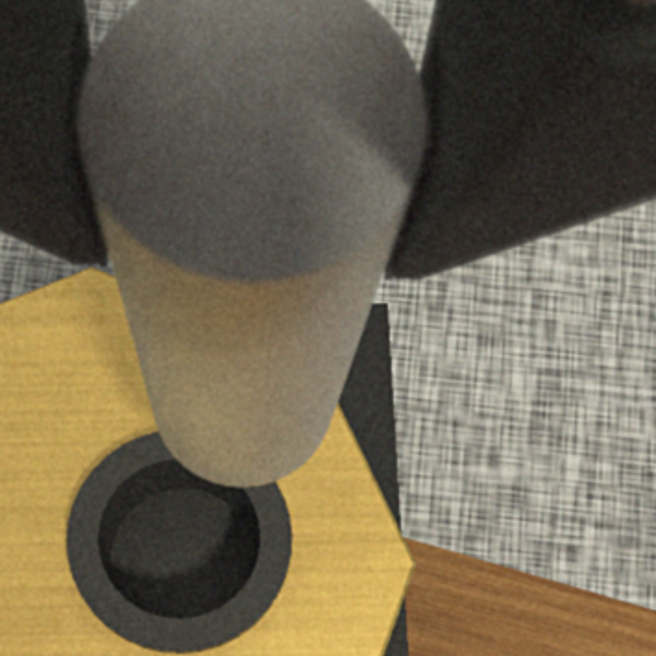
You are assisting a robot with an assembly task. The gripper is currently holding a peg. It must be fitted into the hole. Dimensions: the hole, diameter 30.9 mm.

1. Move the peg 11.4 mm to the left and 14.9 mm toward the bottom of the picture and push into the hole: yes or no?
No. Swing the peg's top 3 degrees toward the top of the picture, pivoting on its tip. Then make that move, and guide it straight in.
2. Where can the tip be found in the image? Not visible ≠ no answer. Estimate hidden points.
(242, 397)
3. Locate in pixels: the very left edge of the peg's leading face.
(152, 398)
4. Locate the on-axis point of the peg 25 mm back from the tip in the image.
(244, 348)
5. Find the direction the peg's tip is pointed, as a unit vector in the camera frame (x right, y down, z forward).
[0.00, 0.18, 0.98]
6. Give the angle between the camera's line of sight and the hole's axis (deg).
12 degrees
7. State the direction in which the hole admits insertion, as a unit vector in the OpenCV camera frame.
[0.00, 0.23, 0.97]
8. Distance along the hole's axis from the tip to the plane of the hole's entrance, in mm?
Unclear when looking along the axis: probably 21 to 44 mm. A look from the side would settle it.
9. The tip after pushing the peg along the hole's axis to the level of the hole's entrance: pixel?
(239, 461)
